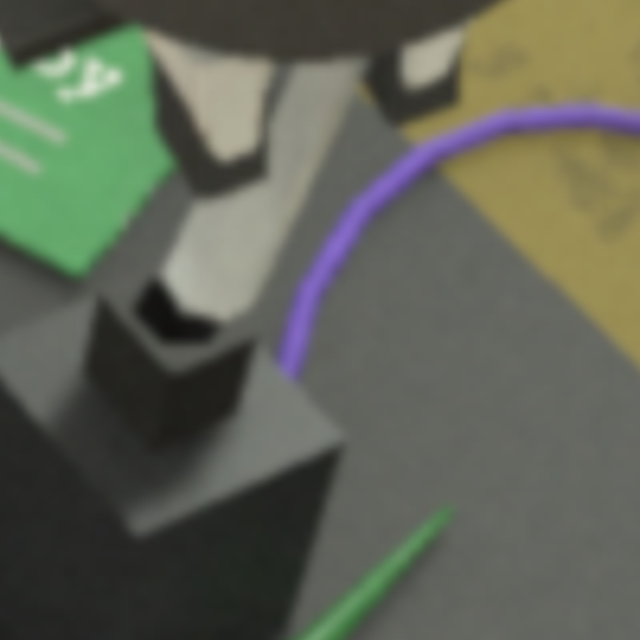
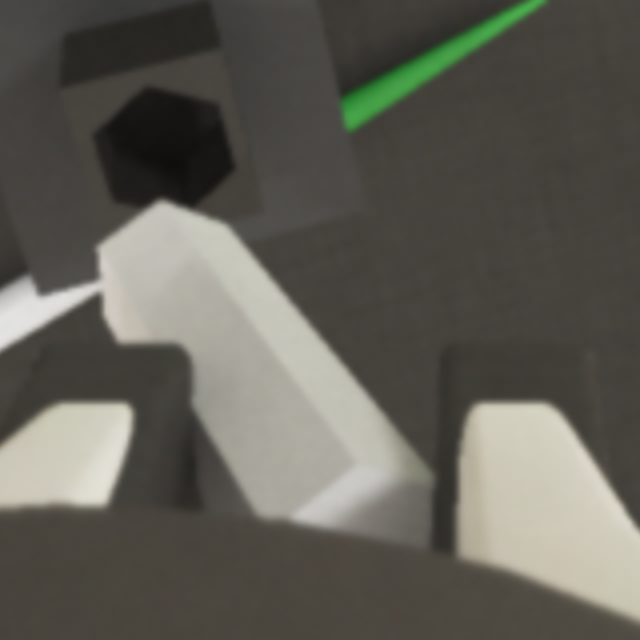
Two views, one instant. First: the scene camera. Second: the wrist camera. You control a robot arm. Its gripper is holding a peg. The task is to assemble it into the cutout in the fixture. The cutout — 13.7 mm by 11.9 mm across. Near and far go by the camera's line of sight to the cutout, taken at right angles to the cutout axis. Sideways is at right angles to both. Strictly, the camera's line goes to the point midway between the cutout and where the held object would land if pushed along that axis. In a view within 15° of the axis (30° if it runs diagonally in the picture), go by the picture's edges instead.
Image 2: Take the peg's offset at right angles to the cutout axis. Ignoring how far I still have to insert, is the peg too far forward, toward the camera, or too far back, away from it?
It's too far back.
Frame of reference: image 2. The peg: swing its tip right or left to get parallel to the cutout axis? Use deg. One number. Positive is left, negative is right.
-12
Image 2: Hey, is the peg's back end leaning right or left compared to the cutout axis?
Right
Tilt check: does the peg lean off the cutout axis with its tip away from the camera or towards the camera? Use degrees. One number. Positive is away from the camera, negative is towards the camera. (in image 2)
2
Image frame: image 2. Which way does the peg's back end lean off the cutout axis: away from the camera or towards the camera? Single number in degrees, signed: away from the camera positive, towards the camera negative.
-2
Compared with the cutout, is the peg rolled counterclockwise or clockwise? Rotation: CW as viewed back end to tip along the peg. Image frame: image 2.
Clockwise
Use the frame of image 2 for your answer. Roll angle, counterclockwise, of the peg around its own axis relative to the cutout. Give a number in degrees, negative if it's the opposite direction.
-11
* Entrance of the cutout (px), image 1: (178, 312)
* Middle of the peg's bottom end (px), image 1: (208, 288)
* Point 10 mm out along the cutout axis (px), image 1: (189, 267)
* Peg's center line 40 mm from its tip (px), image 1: (306, 77)
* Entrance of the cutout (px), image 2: (165, 152)
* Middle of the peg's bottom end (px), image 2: (166, 270)
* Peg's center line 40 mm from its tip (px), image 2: (313, 488)
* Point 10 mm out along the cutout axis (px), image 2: (169, 192)
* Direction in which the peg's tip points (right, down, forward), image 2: [-0.41, -0.27, 0.87]
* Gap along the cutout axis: 13 mm
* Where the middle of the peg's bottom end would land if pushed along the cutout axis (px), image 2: (161, 214)
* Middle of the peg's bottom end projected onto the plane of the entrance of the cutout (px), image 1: (193, 346)
